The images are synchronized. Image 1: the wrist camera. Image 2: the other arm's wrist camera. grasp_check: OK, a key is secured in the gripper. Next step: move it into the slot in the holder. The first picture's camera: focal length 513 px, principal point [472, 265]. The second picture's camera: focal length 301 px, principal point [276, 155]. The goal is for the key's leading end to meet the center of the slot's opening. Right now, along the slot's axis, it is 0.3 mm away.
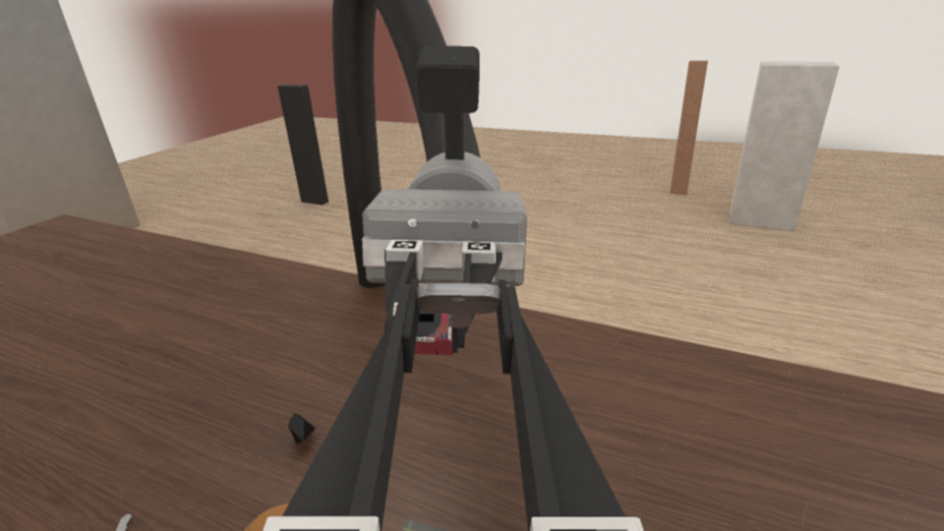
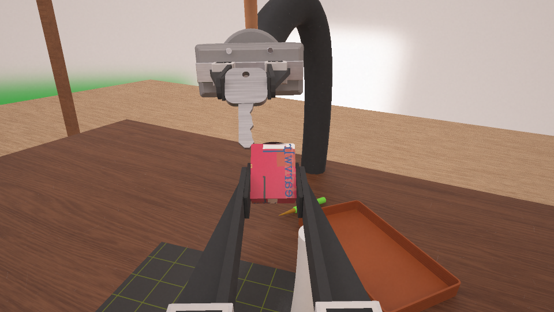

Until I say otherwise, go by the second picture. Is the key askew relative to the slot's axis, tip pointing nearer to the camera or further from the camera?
nearer
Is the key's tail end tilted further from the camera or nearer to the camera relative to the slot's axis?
further
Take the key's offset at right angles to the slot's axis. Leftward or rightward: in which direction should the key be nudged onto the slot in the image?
Rightward
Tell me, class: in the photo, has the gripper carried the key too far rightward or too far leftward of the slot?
It has carried it too far leftward.
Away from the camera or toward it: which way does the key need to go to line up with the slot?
toward
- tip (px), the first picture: [458, 324]
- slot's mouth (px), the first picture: [421, 317]
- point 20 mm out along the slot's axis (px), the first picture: [415, 301]
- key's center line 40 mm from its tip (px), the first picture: [458, 296]
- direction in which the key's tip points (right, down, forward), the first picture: [-0.03, 0.31, 0.95]
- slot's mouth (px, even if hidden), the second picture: [273, 147]
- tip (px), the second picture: [247, 148]
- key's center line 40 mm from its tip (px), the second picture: [246, 81]
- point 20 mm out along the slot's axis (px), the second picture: [273, 110]
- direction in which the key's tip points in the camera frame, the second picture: [0.05, 0.93, -0.37]
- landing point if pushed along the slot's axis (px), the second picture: [247, 148]
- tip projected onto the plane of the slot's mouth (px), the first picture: [458, 324]
